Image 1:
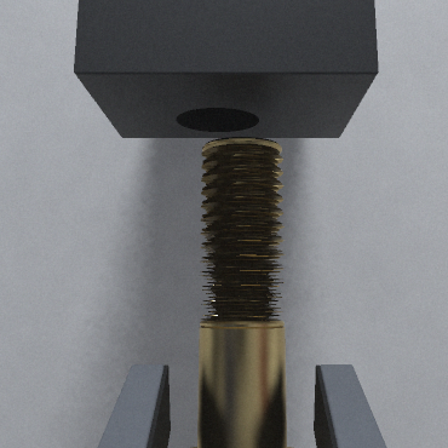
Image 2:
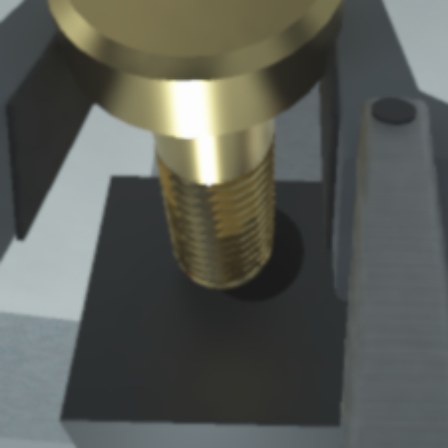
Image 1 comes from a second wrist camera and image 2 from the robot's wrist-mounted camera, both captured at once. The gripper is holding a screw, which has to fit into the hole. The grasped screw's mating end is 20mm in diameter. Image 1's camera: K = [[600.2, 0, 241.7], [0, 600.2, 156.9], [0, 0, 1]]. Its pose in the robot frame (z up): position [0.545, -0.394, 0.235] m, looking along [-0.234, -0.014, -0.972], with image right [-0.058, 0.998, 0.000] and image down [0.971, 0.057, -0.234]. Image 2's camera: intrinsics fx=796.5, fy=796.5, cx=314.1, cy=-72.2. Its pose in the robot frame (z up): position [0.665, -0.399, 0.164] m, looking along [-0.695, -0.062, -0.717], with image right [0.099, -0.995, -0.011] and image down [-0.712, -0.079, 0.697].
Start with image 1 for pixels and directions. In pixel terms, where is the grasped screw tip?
[242, 146]

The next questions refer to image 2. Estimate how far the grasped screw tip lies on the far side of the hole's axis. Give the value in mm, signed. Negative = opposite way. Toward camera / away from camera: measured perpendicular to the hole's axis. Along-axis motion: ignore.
-0.3

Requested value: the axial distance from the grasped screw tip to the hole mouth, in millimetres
6.9

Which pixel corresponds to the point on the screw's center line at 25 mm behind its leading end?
[218, 177]

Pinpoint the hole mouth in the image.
[254, 250]

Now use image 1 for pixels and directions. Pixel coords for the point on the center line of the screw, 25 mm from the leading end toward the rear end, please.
[242, 251]

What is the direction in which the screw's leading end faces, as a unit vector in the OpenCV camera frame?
[0.00, -0.97, 0.23]

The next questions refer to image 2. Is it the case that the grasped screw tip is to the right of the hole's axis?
no

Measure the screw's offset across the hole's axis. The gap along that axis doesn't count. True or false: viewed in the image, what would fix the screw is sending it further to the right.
True

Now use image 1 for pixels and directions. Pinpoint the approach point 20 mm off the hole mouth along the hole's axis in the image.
[217, 201]

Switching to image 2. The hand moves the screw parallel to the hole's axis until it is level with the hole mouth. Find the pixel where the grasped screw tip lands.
[225, 255]

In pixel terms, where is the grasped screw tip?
[223, 240]

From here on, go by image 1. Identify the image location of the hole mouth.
[217, 120]

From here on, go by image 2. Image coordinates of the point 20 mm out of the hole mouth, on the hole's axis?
[253, 204]

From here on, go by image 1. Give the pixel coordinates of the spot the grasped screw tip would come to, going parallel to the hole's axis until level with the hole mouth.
[242, 119]

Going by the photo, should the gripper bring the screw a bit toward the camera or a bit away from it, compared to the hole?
A bit away from the camera, 1.3 mm.

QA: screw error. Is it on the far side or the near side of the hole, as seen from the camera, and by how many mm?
Near side, 1.3 mm
